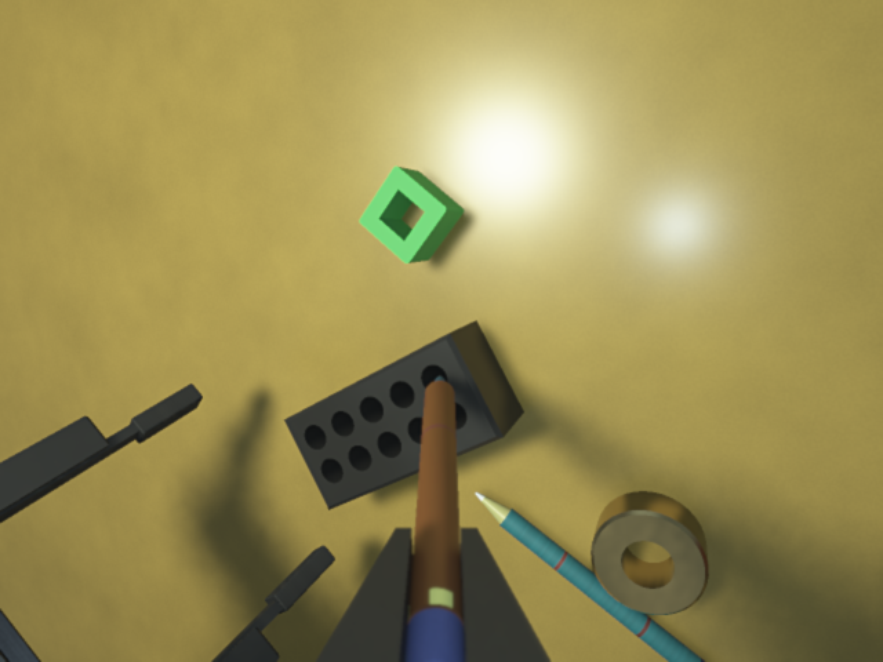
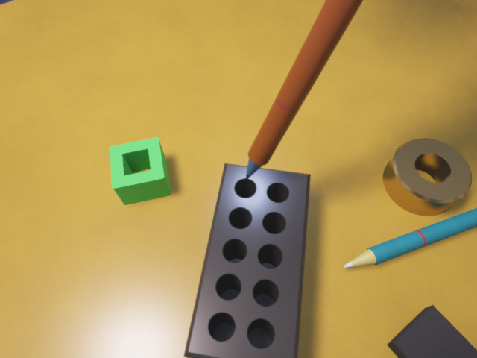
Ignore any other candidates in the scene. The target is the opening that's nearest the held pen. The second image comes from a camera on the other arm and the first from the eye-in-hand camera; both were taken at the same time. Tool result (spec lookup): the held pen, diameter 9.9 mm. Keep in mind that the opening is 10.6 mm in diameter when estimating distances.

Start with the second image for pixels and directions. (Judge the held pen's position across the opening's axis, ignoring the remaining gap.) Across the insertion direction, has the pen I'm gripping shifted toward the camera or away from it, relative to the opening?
It has shifted away from the camera.
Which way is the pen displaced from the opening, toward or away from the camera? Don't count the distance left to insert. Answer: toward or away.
away
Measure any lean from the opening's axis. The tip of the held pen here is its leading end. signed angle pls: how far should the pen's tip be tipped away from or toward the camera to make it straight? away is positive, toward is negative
+12°
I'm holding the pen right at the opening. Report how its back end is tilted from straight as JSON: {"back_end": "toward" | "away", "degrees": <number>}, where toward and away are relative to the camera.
{"back_end": "away", "degrees": 12}
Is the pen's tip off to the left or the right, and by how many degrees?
The left, 20°
